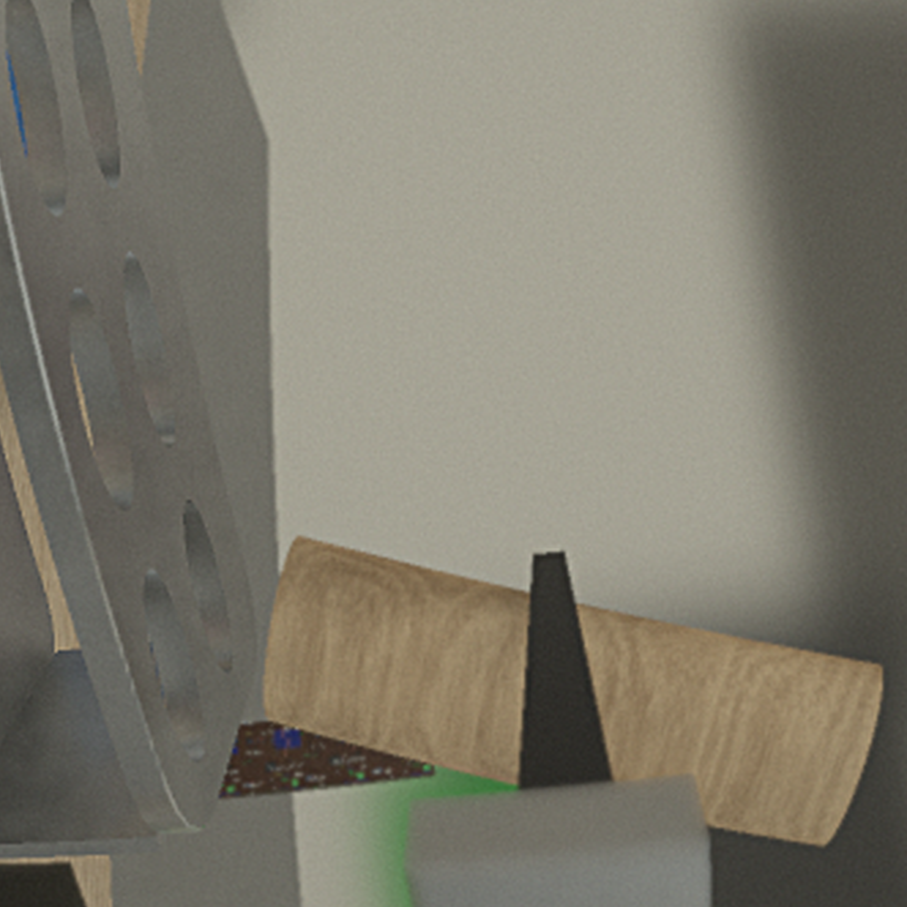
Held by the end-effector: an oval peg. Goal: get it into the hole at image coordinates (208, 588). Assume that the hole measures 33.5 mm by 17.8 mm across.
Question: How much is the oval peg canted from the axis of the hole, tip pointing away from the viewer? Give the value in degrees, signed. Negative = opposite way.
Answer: 2

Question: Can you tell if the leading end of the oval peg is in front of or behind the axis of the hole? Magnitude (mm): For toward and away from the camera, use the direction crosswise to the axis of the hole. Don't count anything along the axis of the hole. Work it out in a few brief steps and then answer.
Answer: Tip at (284,630), hole at (208,588)
Gap along the axis ≈ 17.4 mm
Pushed straight in, it lands at (178,643)
Its miss has a component of 37.5 px toward the viewer
Scale that way ≈ 1.71 px/mm
Offset = 37.5 / 1.71 = 21.9 mm
So: 21.9 mm in front

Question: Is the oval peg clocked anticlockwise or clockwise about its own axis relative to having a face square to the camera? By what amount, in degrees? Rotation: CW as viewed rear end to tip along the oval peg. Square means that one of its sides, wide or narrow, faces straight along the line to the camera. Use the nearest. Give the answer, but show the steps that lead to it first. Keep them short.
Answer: Across its tip, its midline runs from (274,714) to (294,539)
Square to the camera, that would run from (258,729) to (310,531)
So it's rolled about 32° anticlockwise
So: 32 degrees anticlockwise

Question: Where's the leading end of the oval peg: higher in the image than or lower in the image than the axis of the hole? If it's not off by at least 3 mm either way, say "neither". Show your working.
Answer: Tip at (284,630), hole at (208,588)
Gap along the axis ≈ 17.4 mm
Pushed straight in, it lands at (178,643)
Its miss has a component of 50.4 px toward the bottom of the picture
Scale that way ≈ 5.96 px/mm
Offset = 50.4 / 5.96 = 8.5 mm
So: lower
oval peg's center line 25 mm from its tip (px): (439,671)
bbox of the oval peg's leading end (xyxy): [263, 535, 304, 719]
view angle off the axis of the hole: 74 degrees
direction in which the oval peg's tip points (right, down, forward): [-0.97, -0.21, 0.09]
